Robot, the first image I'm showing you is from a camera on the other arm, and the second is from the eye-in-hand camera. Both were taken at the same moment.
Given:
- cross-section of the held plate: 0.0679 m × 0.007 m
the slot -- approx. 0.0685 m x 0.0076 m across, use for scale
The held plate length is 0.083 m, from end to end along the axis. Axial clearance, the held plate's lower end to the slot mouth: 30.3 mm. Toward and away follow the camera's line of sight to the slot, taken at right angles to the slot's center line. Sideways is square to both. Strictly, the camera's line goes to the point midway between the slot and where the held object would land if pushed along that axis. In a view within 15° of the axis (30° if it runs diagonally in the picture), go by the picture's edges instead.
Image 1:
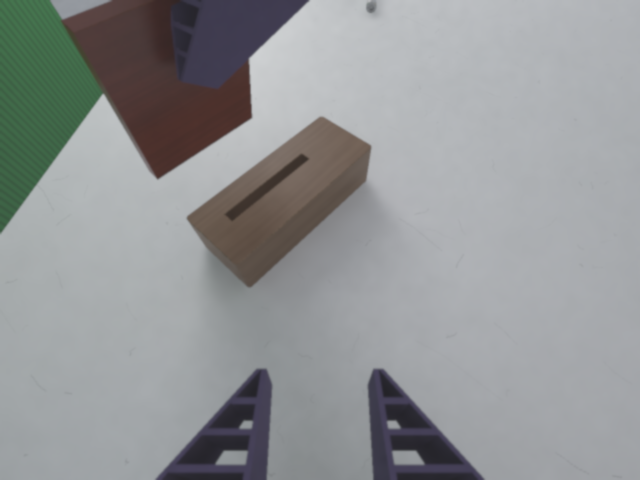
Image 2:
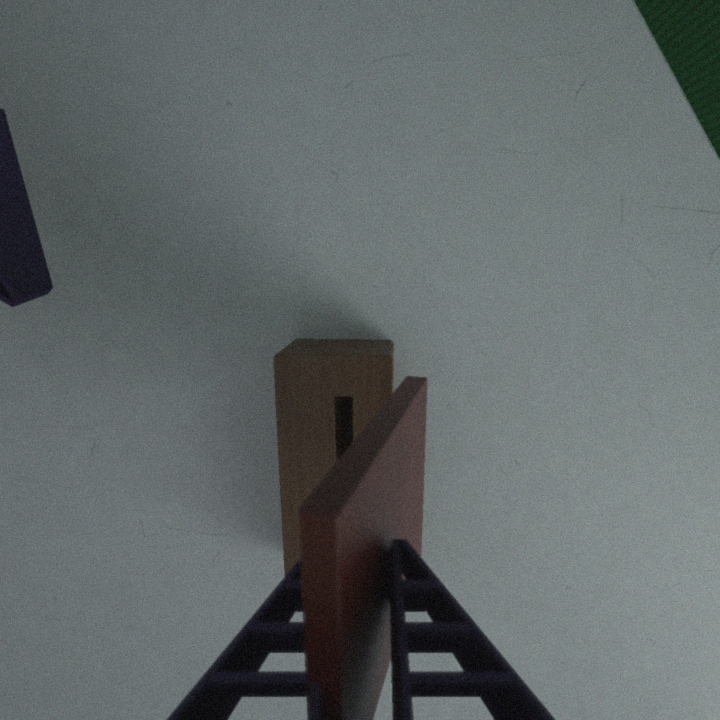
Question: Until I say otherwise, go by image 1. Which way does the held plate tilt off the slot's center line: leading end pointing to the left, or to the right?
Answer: Left

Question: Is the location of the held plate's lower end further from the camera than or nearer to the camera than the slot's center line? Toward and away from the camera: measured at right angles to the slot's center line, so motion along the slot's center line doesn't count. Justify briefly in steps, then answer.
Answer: Image 1: leading end at [204, 143], slot at [269, 185]
Image 2: leading end at [414, 468], slot at [344, 471]
Let g be the gap along the axis, d the offset away from image 1's camera, and s the offset to the right in image 1
s ≈ -29.0 mm
In image 1 it looks 31.2 mm out along the axis: 0.65 g + 0.75 d + 0.08 s = 31.2
In image 2 it looks 23.7 mm across the axis (right is positive): 0.98 d - 0.21 s = 23.7
Solving: g = 30.8 mm, d = 18.0 mm
Answer: Further

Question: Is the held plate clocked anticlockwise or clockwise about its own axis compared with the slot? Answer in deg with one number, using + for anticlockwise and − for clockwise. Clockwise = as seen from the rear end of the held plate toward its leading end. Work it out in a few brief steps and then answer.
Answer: Across its leading end, its midline runs from [153, 176] to [248, 114]
Matched to the slot, that would run from [153, 176] to [248, 114]
So it's rolled about 0°
Answer: 0

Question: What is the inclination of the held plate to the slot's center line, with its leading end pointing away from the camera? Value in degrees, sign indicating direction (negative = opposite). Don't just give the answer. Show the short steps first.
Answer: If it were straight, the held plate would be seen about 50° from end-on
It's seen about 39° from end-on
Its rear end leans 50 - 39 = 11° nearer to the camera, so its leading end points further from the camera
Answer: 11

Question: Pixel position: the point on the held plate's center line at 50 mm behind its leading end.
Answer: [184, 70]

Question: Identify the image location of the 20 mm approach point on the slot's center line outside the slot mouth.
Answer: [263, 163]

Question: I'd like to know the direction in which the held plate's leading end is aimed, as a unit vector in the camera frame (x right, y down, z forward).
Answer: [-0.16, 0.37, 0.92]

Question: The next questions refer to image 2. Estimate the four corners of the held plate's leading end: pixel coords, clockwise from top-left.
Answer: [407, 375], [427, 377], [421, 553], [403, 549]

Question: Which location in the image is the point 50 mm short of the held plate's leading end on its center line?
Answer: [374, 560]

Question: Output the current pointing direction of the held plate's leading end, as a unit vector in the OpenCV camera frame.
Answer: [0.31, -0.23, 0.92]

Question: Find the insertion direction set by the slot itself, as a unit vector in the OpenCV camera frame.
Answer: [0.09, -0.23, 0.97]

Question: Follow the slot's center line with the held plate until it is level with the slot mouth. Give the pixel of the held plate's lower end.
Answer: [412, 435]

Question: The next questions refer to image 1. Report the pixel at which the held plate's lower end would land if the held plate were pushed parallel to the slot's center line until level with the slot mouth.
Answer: [219, 178]
